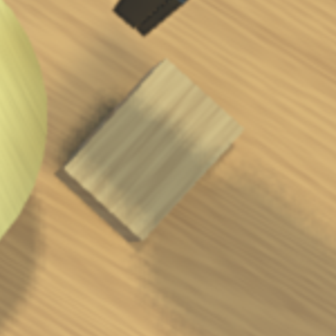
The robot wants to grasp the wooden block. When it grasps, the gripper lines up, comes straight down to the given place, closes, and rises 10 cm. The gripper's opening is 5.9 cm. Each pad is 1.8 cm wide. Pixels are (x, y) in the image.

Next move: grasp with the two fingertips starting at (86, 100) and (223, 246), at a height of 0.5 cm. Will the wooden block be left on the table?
No.
